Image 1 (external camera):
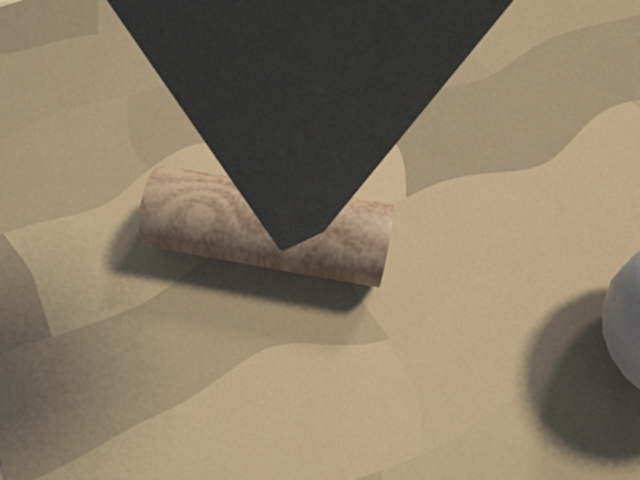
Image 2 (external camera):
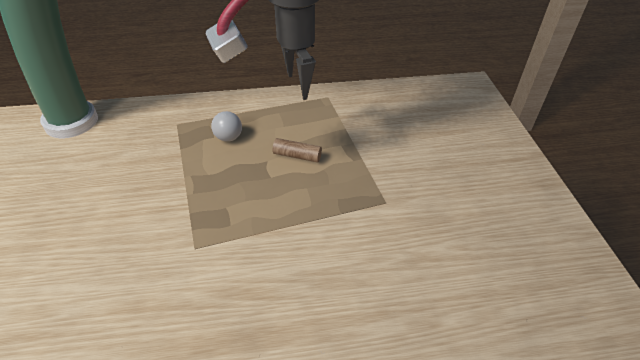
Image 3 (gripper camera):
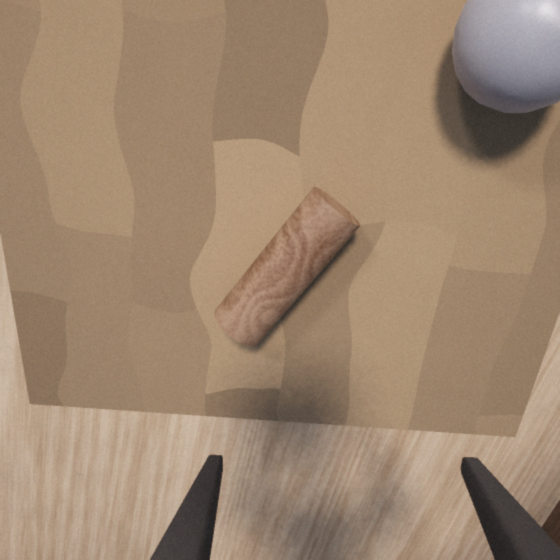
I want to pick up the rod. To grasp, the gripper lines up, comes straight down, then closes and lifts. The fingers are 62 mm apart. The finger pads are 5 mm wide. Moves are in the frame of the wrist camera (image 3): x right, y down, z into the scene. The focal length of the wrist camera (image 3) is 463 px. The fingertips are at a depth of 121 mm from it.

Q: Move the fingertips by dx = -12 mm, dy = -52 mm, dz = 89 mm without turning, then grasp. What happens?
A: It slips out of the fingers as they lift.

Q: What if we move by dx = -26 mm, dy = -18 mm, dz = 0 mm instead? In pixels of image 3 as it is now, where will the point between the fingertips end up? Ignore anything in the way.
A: [241, 394]

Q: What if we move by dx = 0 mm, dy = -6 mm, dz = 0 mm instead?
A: [341, 438]
